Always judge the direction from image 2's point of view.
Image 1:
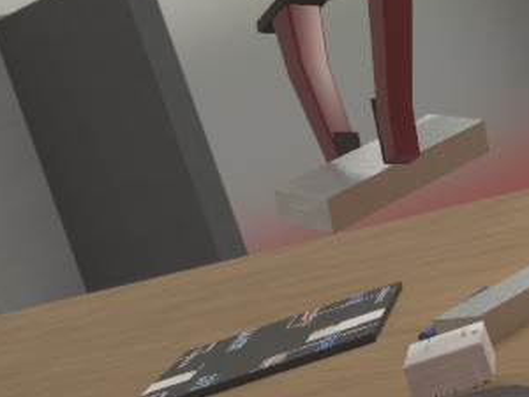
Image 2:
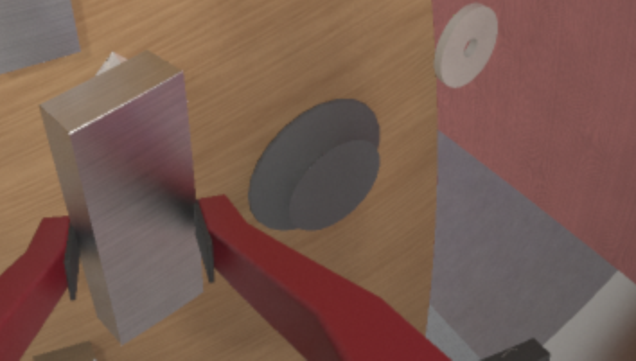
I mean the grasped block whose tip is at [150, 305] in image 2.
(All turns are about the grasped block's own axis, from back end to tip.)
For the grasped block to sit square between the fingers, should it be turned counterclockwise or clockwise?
Clockwise

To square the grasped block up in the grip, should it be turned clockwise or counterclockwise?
Clockwise
